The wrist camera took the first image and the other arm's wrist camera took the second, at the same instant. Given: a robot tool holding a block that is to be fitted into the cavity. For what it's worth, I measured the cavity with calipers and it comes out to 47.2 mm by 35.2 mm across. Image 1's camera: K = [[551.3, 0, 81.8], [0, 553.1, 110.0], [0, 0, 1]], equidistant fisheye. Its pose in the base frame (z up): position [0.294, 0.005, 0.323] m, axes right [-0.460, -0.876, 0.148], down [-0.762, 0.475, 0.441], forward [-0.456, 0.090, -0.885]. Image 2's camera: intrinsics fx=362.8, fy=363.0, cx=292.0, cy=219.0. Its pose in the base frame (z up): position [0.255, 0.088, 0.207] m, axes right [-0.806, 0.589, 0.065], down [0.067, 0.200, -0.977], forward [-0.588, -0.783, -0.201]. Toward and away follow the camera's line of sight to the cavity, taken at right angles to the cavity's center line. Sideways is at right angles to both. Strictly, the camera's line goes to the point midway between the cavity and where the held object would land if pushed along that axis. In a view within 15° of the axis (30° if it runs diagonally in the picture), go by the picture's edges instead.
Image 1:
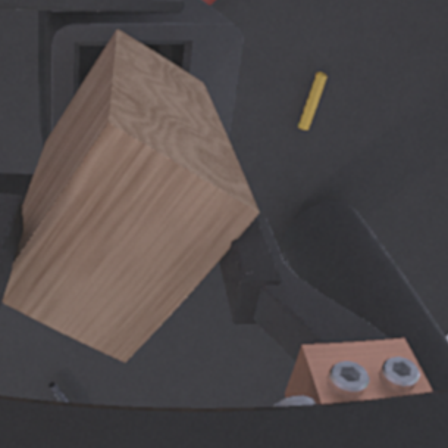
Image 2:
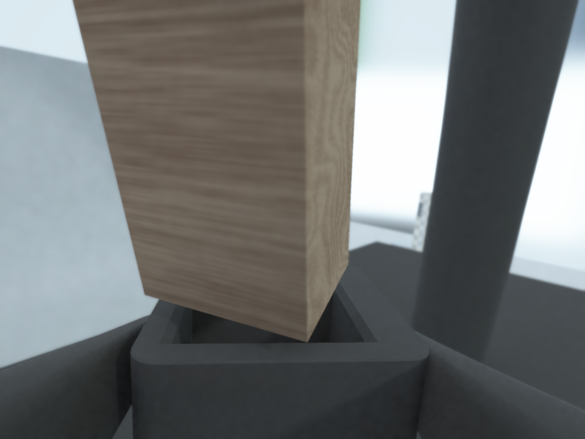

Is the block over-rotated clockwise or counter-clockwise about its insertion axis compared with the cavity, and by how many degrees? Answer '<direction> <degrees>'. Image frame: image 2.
clockwise 30
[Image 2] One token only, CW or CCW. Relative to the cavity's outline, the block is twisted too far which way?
CW
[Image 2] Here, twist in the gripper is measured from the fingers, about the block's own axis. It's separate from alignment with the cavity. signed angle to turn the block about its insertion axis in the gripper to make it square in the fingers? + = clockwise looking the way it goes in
-29°
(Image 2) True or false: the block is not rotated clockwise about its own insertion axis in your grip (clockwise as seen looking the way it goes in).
False
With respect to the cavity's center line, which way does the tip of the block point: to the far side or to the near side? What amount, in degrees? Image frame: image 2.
far side, 14 deg
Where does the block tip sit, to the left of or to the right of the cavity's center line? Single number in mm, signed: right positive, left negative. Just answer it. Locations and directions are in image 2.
-5
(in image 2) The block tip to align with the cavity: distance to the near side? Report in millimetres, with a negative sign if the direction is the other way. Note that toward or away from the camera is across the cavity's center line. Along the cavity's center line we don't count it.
-5
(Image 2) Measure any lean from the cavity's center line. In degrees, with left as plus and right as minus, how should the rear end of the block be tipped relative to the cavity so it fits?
-6°
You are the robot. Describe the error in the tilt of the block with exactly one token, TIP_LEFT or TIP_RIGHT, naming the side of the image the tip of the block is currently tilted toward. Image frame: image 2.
TIP_RIGHT
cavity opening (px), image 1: (130, 113)
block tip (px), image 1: (123, 113)
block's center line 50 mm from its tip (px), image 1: (121, 185)
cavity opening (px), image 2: (268, 306)
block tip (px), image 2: (251, 279)
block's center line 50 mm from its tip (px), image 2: (234, 76)
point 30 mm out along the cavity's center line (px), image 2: (273, 202)
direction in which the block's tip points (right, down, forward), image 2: [0.02, 0.90, 0.43]
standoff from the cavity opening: 10 mm
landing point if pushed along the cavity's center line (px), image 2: (250, 314)
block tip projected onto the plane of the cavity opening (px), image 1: (116, 99)
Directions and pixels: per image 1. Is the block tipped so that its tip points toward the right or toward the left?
Its tip points toward the right.
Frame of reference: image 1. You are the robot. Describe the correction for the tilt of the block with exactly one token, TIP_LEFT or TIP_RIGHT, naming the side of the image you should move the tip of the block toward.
TIP_LEFT
